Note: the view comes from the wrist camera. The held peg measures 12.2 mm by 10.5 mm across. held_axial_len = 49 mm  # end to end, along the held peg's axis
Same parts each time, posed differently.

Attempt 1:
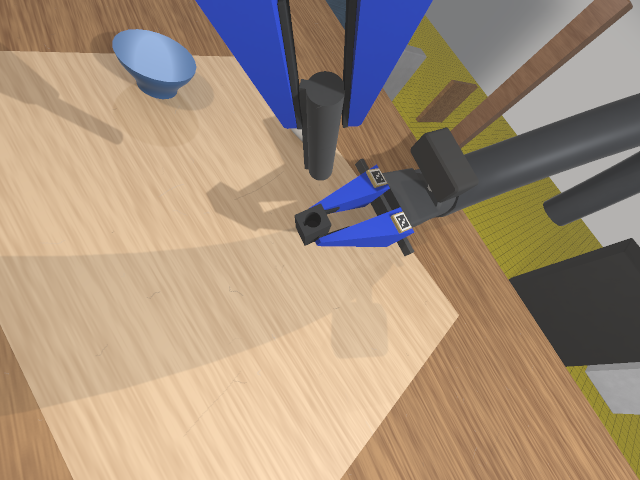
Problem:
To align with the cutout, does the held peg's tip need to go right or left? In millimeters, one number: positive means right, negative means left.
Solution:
0

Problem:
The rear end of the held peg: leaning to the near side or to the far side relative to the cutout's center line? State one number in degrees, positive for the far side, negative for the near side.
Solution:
-1
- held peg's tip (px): (320, 169)
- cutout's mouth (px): (313, 219)
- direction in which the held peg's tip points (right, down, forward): [-0.02, 0.18, 0.98]

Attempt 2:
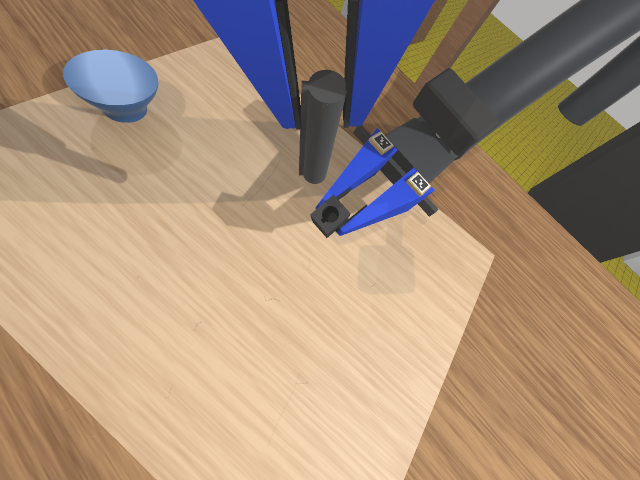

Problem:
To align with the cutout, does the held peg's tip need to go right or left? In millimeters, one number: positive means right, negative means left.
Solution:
+8

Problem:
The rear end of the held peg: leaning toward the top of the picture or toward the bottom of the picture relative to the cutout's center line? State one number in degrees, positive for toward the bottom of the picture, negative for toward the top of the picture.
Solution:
-9
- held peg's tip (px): (314, 172)
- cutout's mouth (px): (330, 214)
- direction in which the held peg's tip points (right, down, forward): [-0.09, 0.23, 0.97]

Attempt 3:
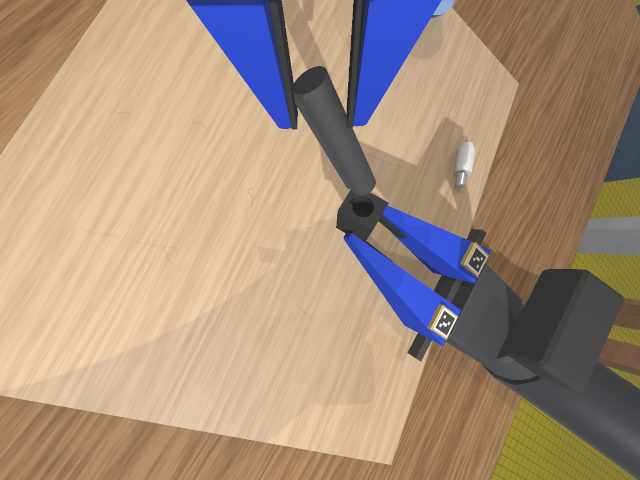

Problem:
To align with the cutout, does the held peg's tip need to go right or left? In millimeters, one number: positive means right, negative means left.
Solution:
+3

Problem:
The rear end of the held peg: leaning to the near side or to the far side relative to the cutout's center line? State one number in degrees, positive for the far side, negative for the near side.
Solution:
+7
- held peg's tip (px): (363, 184)
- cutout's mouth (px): (363, 206)
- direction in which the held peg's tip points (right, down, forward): [0.42, 0.42, 0.80]

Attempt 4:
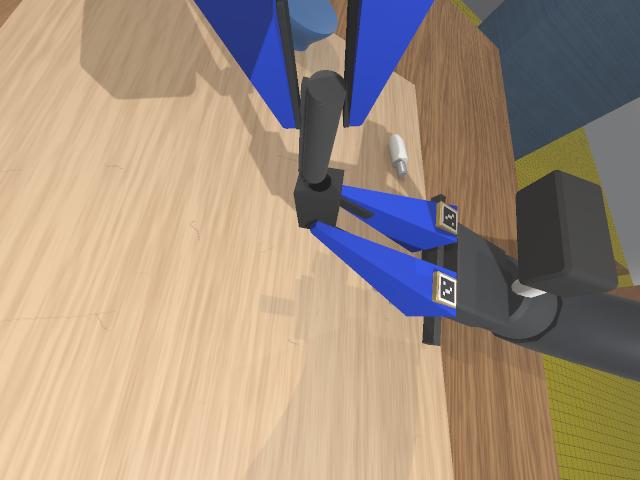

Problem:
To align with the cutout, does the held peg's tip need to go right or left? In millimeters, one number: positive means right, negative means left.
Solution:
+2

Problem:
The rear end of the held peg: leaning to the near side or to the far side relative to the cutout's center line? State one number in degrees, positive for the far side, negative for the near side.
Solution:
-9
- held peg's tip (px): (314, 172)
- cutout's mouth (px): (319, 181)
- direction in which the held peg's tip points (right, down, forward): [-0.09, 0.22, 0.97]

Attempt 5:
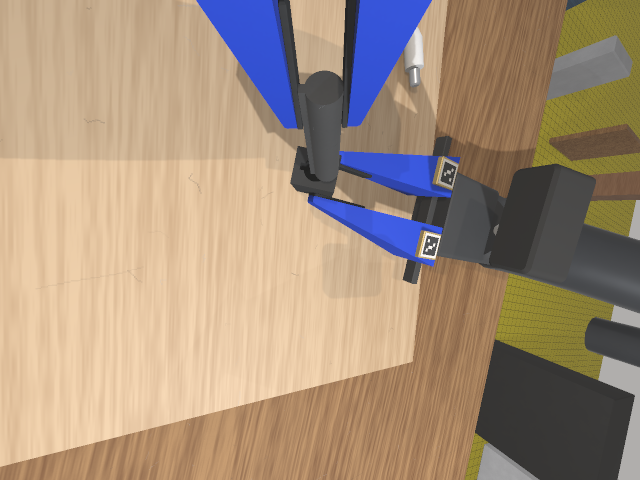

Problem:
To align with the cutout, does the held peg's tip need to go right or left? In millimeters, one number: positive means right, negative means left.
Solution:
-5

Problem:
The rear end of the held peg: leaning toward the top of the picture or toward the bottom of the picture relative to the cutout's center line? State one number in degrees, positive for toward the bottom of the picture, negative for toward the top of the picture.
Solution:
-16
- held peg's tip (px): (326, 170)
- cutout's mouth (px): (315, 169)
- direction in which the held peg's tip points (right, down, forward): [0.04, 0.20, 0.98]
